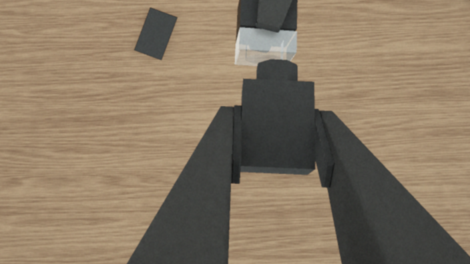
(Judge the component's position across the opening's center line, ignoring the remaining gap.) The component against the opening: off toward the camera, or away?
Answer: toward the camera
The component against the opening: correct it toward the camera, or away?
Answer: away
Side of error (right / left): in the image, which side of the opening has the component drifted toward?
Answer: Right
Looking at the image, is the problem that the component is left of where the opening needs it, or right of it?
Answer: It's right of it.
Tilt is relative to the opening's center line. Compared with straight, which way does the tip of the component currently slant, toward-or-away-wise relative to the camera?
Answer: Away from the camera
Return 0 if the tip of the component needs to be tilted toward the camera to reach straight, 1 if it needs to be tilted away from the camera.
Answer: 0
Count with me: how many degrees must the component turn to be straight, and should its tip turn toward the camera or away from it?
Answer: 6 degrees, toward the camera.
